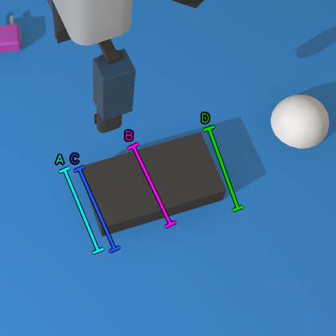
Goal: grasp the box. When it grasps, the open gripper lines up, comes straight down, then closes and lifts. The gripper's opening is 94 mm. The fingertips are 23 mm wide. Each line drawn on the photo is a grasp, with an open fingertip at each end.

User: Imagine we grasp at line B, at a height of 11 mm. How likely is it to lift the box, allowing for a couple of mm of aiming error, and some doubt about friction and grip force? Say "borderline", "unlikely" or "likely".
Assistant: likely
